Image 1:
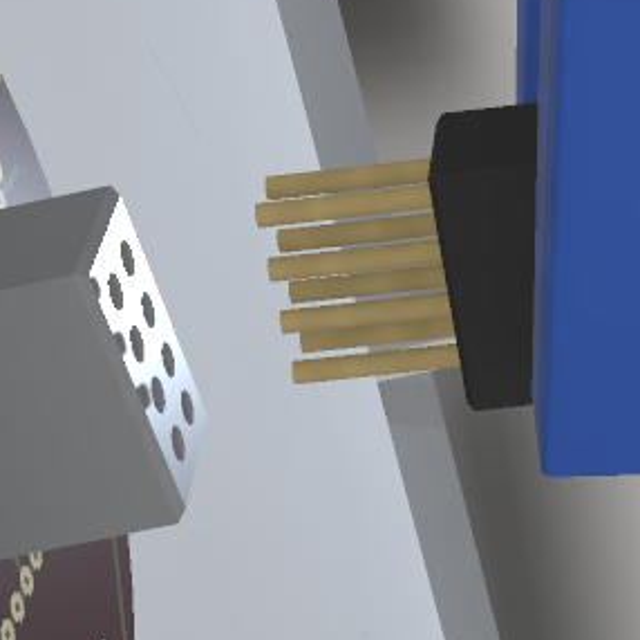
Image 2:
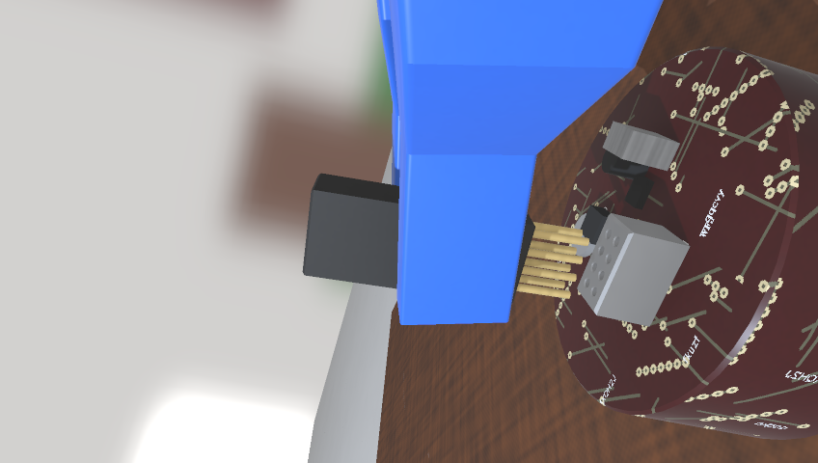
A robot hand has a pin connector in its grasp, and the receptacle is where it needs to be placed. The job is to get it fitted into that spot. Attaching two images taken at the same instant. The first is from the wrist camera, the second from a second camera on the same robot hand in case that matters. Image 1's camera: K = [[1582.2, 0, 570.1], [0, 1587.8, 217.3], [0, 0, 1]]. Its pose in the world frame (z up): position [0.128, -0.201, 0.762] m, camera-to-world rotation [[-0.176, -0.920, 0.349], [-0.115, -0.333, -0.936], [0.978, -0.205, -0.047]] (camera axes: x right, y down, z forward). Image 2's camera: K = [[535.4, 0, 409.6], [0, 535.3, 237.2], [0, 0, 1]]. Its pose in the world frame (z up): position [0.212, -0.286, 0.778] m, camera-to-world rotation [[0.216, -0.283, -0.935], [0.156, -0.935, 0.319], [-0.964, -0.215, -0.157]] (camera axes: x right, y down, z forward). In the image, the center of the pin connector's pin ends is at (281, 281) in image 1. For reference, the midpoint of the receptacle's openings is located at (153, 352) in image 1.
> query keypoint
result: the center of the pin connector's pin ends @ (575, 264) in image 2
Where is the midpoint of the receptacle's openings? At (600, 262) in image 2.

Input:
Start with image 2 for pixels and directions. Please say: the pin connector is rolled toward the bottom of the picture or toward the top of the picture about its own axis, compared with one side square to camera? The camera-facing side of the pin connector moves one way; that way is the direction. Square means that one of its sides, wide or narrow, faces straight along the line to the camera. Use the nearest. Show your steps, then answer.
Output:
Across its tip, its midline runs from (565, 292) to (585, 235)
Square to the camera, that would run from (570, 296) to (580, 232)
So it's rolled about 25° toward the bottom of the picture
Final answer: down
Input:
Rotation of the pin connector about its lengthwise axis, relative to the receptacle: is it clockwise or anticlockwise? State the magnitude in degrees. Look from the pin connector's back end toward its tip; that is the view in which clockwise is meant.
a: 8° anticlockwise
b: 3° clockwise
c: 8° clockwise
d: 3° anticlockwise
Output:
b
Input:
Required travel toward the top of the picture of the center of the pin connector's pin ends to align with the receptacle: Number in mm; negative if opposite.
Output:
+1.0
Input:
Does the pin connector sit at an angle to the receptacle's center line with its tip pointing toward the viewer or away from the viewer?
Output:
toward
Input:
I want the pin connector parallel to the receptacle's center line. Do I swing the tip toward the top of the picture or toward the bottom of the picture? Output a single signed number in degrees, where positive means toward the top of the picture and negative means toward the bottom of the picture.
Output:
-4
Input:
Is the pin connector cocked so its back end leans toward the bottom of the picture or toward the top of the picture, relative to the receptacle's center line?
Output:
down
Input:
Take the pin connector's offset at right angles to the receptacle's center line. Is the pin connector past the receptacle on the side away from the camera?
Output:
No
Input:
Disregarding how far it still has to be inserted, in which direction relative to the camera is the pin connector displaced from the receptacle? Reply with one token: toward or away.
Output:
toward
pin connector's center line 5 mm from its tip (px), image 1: (396, 268)
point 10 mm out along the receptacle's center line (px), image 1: (389, 302)
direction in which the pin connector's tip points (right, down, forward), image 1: [-0.99, 0.11, 0.04]
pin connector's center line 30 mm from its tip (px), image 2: (341, 228)
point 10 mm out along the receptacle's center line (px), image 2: (532, 247)
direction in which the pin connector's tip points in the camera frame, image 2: [0.98, 0.15, 0.09]
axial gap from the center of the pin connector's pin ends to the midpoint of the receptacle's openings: 5.1 mm
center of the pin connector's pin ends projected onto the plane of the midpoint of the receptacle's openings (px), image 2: (611, 272)
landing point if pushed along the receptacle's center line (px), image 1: (164, 305)
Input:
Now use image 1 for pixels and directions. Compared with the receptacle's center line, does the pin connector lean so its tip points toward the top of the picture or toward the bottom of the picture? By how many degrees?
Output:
up, 5°
